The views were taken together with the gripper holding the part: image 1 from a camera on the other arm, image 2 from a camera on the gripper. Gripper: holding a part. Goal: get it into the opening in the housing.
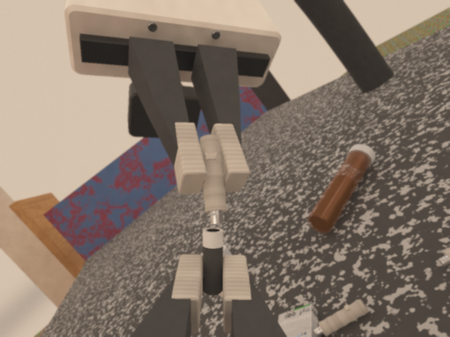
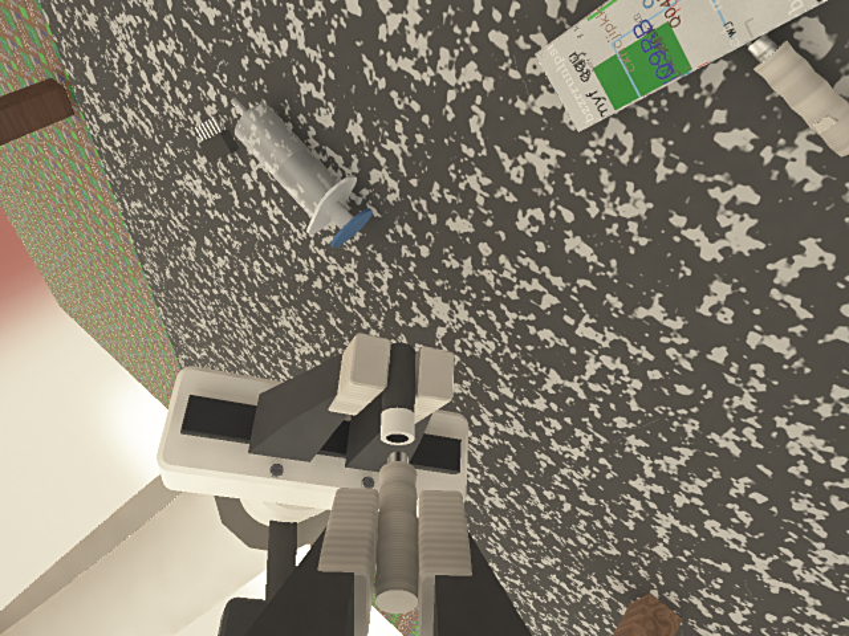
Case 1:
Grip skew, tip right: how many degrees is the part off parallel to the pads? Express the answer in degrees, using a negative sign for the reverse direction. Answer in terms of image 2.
-1
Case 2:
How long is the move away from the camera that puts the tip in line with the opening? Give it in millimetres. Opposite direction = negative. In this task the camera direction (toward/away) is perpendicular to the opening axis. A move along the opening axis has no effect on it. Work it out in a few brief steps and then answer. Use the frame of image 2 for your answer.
Image 2: tip at [398, 458], opening at [397, 438]
Image 1: tip at [217, 224], opening at [213, 230]
Let g be the gap along the axis, d the offset away from image 2's camera, and s the offset to the right in image 2
s ≈ 0.4 mm
In image 2 it looks 4.5 mm out along the axis: 0.92 g + 0.39 d = 4.5
In image 1 it looks 2.1 mm out along the axis: 0.97 g - 0.24 d + 0.07 s = 2.1
Solving: g = 3.2 mm, d = 4.1 mm
Final answer: -4.1
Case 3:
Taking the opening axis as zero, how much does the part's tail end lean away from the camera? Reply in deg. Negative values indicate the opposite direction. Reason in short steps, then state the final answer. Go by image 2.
If it were straight, the part would be seen about 69° from end-on
It's seen about 48° from end-on
Its tail end leans 69 - 48 = 21° toward the camera, so its tip points away from the camera
Final answer: -21
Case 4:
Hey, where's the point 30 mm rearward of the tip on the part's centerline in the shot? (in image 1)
[210, 149]
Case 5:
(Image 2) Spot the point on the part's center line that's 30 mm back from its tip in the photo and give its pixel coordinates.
[397, 577]
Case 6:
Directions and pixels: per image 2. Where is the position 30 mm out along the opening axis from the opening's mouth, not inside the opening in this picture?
[393, 578]
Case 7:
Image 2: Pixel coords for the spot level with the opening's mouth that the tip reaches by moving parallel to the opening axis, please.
[398, 445]
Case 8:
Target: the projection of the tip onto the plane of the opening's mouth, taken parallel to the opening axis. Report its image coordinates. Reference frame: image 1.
[217, 232]
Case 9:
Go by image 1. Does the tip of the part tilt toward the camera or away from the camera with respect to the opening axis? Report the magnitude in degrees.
Toward, 21°
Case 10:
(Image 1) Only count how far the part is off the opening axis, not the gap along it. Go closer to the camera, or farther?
Farther.
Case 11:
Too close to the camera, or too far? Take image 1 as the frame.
Too close.
